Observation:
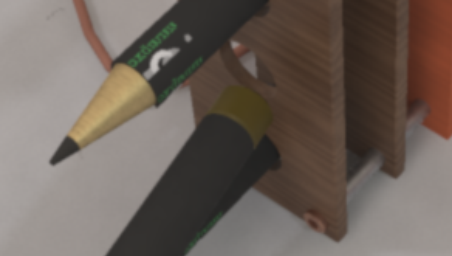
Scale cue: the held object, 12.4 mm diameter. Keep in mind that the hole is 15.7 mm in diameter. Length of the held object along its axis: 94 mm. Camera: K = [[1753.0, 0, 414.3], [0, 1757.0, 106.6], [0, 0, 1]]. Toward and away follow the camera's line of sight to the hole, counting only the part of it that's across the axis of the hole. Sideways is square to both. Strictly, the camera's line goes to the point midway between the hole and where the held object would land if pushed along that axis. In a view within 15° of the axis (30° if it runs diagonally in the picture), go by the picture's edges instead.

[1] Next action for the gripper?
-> Tilt the held object's back end 9 degrees up in the image and 8 degrees away from the camera, pivoting on its leading end. Move the held object 0.0052 m up in the image and 0.0026 m away from the camera. Then slide it straight in.
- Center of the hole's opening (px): (247, 69)
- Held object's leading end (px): (249, 103)
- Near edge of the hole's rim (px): (259, 58)
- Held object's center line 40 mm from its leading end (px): (151, 244)
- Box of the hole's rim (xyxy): [219, 41, 276, 98]
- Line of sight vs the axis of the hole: 64 degrees
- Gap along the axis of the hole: 0.0065 m
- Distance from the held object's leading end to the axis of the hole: 0.0059 m
